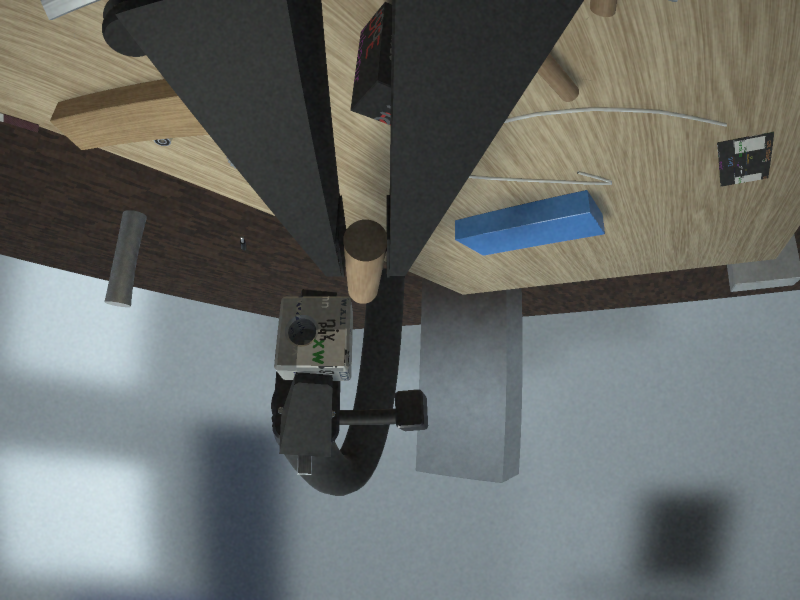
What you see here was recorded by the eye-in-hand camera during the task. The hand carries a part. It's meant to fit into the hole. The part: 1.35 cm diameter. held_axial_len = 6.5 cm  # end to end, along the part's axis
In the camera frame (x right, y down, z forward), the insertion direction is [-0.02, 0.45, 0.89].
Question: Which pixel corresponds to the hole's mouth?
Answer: (301, 330)
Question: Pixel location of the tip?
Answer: (363, 289)
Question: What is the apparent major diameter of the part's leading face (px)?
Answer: 30
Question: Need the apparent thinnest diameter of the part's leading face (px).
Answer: 29
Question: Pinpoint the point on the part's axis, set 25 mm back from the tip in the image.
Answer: (363, 274)
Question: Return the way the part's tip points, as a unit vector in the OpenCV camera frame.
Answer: [-0.09, 0.19, 0.98]
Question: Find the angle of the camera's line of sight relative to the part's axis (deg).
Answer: 13
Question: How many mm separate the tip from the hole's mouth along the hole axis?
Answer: 13.6 mm
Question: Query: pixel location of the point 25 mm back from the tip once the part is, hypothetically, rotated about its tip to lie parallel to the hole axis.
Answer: (359, 258)
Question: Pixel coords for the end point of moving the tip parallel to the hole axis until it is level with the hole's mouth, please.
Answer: (364, 302)
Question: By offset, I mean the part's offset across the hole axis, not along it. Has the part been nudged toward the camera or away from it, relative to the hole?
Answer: Away from it
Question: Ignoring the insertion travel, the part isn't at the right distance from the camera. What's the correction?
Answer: Bring it closer to the camera.
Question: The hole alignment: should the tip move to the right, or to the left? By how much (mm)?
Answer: 32.5 mm left
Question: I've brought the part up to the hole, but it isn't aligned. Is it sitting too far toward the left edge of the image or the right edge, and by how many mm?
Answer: The right edge, 32.5 mm
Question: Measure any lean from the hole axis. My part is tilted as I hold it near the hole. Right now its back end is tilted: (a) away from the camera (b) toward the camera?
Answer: b
